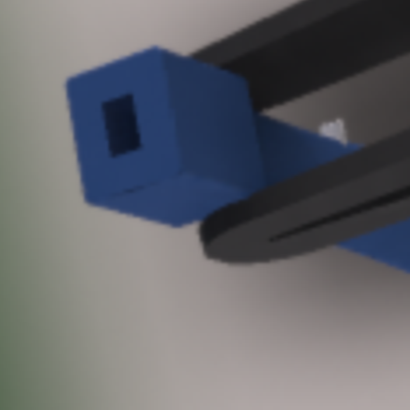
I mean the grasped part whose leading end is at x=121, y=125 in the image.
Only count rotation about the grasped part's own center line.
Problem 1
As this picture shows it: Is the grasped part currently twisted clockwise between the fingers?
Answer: Yes

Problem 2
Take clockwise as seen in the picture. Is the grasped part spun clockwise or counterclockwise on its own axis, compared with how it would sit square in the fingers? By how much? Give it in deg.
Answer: 4° clockwise

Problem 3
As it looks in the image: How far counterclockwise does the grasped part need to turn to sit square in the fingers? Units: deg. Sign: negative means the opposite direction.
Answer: 4
